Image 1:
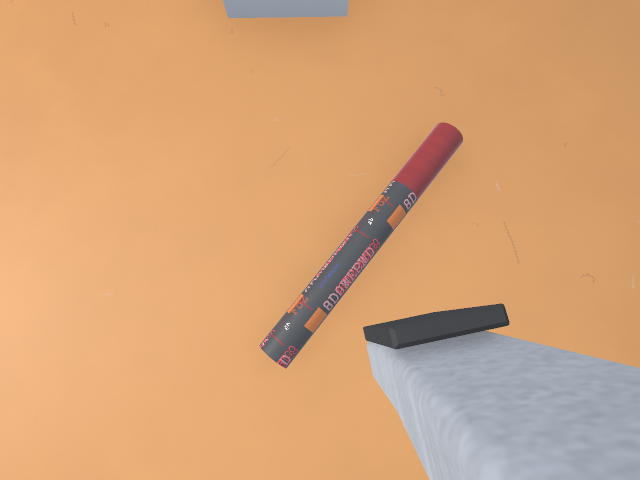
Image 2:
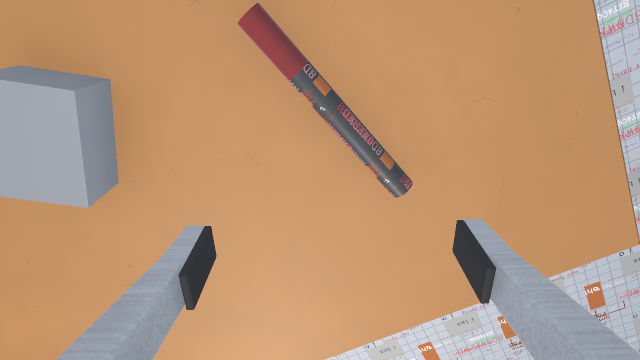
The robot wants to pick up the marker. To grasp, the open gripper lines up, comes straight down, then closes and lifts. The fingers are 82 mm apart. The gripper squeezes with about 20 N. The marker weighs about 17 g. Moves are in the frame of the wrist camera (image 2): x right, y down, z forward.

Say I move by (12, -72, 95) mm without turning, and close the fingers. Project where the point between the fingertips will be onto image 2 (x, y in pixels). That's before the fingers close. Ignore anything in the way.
(347, 92)

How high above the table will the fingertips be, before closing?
3 mm

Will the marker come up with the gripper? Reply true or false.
true
